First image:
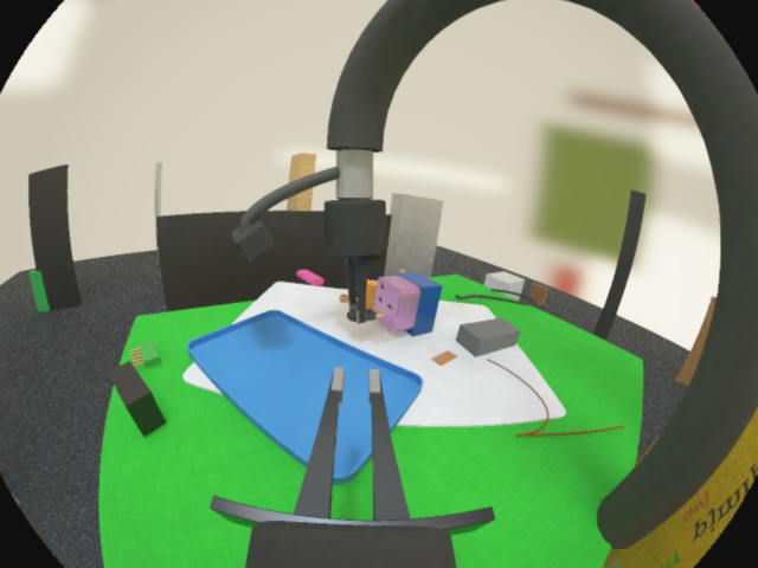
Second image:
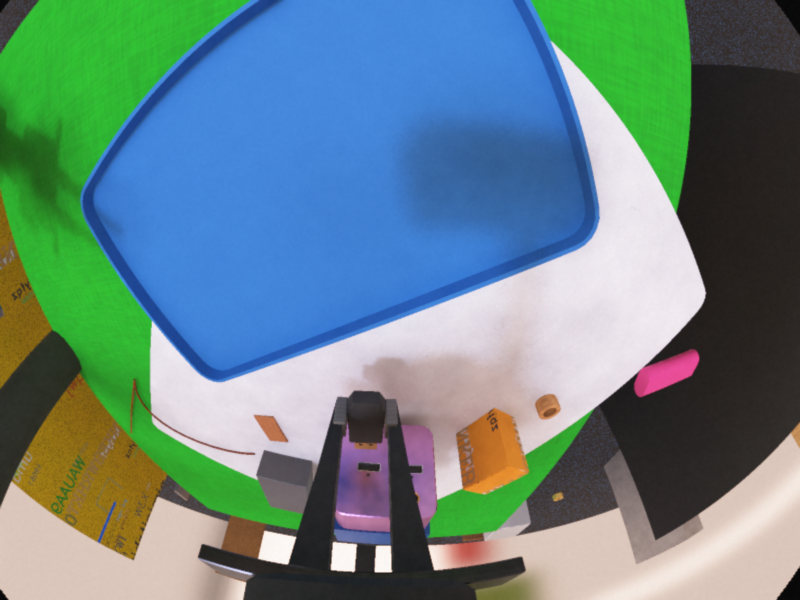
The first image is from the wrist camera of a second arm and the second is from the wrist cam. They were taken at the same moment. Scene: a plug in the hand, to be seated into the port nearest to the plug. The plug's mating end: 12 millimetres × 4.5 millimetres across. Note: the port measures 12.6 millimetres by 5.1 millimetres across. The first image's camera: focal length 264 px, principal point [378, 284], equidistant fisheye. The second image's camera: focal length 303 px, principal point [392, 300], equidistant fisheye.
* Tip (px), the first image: [381, 313]
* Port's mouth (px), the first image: [389, 306]
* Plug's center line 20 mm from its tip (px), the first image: [367, 314]
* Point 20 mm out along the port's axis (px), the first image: [376, 308]
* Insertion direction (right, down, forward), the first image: [0.86, -0.07, 0.51]
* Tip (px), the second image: [365, 445]
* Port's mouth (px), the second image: [368, 466]
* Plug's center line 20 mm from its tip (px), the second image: [366, 427]
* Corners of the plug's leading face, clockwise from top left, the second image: [355, 441], [376, 442], [376, 449], [354, 448]
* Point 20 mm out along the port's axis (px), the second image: [369, 450]
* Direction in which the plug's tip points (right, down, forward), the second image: [-0.07, 0.82, 0.57]
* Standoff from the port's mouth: 13.5 mm
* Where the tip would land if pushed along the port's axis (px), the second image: [365, 456]
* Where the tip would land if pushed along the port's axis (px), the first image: [389, 312]
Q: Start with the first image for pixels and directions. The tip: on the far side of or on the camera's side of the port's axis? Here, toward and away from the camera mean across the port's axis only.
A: Far side
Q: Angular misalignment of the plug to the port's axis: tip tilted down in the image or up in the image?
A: Down
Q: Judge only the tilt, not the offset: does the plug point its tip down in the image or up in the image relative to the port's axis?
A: Down
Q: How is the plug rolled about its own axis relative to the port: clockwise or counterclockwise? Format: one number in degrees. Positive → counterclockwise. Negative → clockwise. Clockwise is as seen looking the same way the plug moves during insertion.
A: 3
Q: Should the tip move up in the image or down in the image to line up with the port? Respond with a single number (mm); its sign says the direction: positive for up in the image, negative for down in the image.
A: 6.8
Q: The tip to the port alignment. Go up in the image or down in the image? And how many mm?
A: 6.8 mm up
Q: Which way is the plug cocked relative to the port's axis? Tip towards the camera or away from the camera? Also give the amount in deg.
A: 1 degree away
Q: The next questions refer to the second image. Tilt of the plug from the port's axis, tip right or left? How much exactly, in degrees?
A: 0 degrees
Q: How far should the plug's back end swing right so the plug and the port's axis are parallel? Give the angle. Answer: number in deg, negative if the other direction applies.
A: 0
